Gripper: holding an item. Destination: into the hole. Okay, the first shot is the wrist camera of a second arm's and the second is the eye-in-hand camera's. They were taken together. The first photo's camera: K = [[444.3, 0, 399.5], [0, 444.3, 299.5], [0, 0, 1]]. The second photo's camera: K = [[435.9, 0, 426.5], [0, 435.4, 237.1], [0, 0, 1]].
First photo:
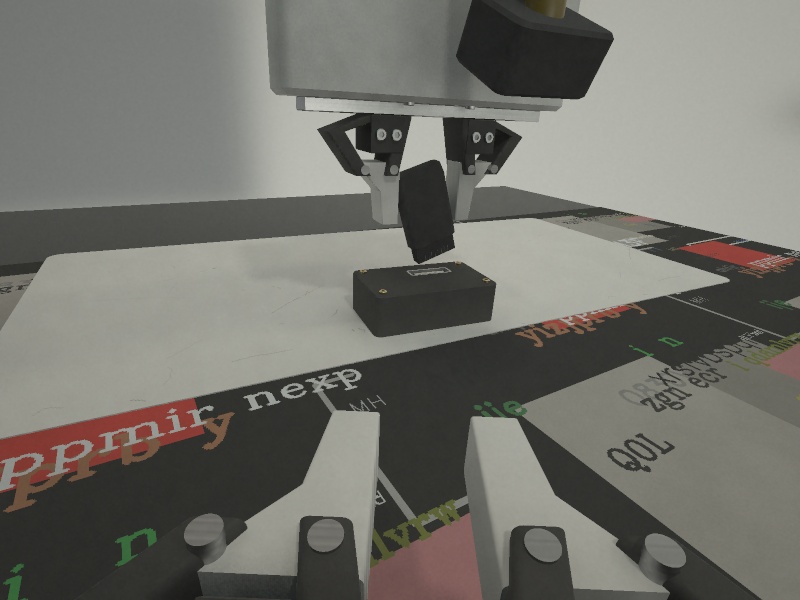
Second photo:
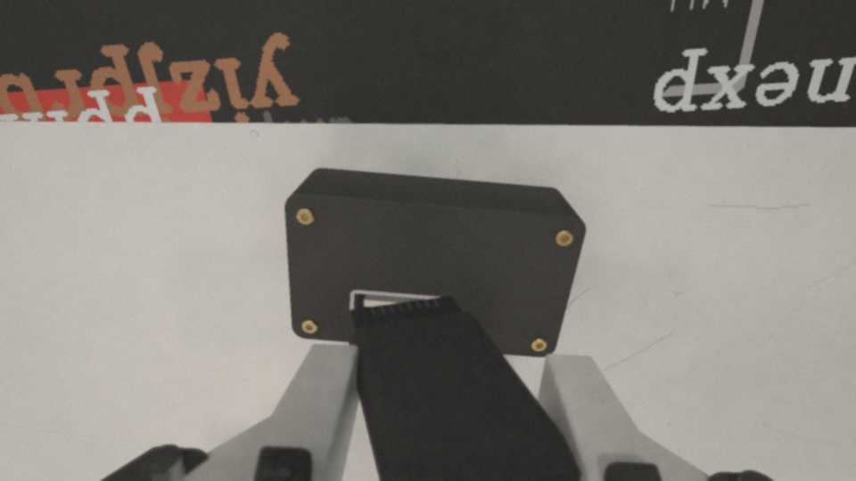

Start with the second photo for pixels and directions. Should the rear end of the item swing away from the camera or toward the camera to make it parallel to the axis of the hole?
Away

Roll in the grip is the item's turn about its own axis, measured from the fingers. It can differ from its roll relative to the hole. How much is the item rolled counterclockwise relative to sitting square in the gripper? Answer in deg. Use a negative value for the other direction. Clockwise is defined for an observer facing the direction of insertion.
0

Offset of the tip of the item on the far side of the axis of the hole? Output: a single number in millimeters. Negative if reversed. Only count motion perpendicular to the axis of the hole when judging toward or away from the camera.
-7.3

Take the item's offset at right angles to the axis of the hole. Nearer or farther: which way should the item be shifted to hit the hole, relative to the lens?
Farther

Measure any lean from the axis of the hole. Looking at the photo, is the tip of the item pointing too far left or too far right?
It's pointing too far left.

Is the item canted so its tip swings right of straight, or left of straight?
Left

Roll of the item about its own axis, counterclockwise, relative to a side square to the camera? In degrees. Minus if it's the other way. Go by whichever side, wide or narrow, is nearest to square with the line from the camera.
-22

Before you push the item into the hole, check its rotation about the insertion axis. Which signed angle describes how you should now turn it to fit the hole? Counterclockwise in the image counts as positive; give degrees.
-2°

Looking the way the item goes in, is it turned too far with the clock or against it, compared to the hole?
Against it
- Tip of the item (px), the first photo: (434, 254)
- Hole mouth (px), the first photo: (429, 271)
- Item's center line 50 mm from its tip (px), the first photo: (416, 171)
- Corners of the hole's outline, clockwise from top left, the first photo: (407, 271), (444, 267), (450, 271), (412, 275)
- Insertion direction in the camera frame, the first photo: [-0.05, 0.92, 0.39]
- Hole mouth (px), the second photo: (400, 307)
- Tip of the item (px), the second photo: (402, 313)
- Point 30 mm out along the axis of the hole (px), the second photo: (389, 388)
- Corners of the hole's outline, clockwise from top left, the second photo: (353, 292), (447, 300), (445, 322), (353, 314)
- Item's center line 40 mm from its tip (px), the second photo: (466, 446)
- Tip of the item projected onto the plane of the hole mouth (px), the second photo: (405, 285)
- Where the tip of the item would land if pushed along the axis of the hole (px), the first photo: (432, 275)

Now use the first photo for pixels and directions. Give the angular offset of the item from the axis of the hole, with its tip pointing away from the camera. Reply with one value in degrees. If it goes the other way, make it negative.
12

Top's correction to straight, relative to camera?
12° away from the camera.

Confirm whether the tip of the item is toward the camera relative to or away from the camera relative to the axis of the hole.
Toward
